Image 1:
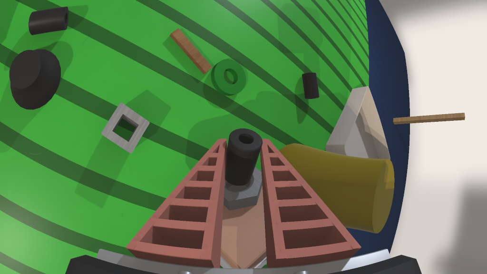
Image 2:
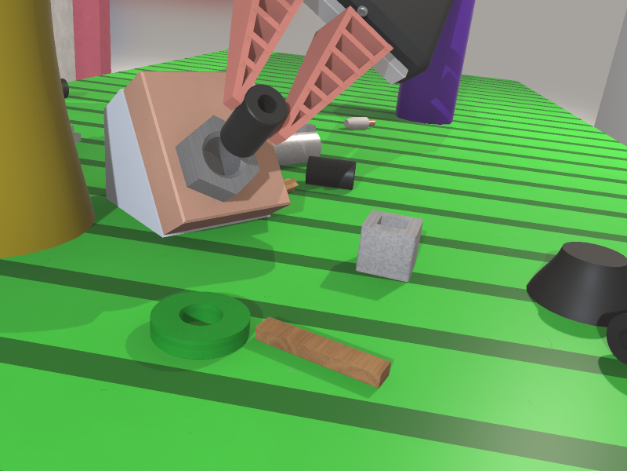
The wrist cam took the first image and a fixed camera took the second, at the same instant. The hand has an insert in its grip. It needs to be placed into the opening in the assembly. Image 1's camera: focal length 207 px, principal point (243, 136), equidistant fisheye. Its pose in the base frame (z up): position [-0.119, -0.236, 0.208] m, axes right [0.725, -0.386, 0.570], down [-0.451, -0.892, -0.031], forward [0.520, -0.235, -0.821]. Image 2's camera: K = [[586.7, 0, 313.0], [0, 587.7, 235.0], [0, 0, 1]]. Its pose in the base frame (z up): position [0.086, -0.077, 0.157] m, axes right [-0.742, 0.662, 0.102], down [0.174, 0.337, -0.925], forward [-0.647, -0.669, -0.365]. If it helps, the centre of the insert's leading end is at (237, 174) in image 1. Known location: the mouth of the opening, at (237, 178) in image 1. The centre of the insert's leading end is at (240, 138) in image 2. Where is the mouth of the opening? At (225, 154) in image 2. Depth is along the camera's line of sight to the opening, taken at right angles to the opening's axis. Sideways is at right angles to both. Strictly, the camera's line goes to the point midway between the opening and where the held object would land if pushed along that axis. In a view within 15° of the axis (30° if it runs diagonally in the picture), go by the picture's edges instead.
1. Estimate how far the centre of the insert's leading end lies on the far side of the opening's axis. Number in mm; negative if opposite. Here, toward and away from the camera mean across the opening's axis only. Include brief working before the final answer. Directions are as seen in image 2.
Image 2: leading end at (240, 138), opening at (225, 154)
Image 1: leading end at (237, 174), opening at (237, 178)
Let g be the gap along the axis, d the offset away from image 2's camera, and s the offset downward in image 2
s ≈ -1.8 mm
In image 2 it looks 9.5 mm out along the axis: 0.6 g + 0.8 d = 9.5
In image 1 it looks 3.0 mm out along the axis: 0.61 g - 0.72 d + 0.33 s = 3.0
Solving: g = 10.6 mm, d = 4.0 mm
Final answer: 4.0
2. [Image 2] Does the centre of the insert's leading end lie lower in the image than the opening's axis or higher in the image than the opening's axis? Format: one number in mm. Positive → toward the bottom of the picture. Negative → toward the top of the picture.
-1.8
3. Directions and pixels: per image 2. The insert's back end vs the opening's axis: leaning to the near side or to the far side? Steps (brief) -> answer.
Leading end at (240, 138)
30 mm back along its center line: (267, 104)
If it were straight, that would be at (278, 111)
The difference has a component of 4.1 px to the near side
At about 1.82 px/mm, that's 4.1 / 1.82 = 2.3 mm
Its back end leans asin(2.3 / 30) = 4° that way, so its leading end points to the far side
Final answer: Near side
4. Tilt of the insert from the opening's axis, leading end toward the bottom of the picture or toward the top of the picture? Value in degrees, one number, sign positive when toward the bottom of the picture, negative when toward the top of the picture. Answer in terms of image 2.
9
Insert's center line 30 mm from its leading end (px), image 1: (246, 138)
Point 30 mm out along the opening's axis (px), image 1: (236, 147)
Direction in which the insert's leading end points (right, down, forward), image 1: [-0.18, 0.75, 0.64]
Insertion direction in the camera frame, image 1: [0.00, 0.76, 0.66]
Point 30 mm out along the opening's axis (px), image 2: (260, 129)
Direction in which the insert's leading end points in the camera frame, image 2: [-0.46, 0.32, 0.83]
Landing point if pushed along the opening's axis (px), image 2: (228, 147)
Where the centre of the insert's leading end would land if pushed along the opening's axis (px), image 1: (237, 183)
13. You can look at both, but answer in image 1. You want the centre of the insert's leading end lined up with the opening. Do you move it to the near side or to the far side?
Far side
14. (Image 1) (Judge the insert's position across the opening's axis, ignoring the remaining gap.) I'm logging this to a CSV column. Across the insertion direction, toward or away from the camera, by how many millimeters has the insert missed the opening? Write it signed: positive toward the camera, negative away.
4.3
